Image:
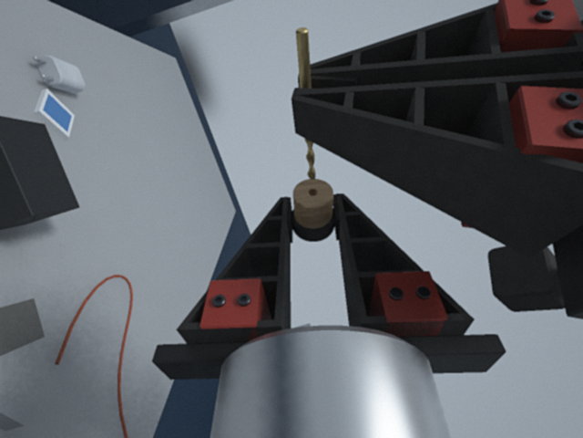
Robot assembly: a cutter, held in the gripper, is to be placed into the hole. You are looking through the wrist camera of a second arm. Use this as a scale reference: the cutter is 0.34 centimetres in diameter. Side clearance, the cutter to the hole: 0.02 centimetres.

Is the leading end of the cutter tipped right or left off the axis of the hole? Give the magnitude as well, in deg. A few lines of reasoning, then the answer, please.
Leading end at (311, 177)
50 mm back along its center line: (302, 43)
If it were straight, that would be at (310, 42)
The difference has a component of 7.6 px left
At about 3.68 px/mm, that's 7.6 / 3.68 = 2.1 mm
Its tail end leans asin(2.1 / 50) = 2° that way, so its leading end points right
So: Right, 2°
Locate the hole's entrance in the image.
(313, 192)
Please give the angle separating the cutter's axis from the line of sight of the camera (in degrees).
47°
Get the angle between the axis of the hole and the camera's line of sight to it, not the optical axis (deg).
44°
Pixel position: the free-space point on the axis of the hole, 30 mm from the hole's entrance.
(312, 132)
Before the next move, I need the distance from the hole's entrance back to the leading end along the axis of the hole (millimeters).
10.2 mm
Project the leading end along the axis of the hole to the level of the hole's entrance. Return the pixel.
(311, 195)
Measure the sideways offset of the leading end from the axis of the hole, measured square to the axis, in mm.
2.0 mm
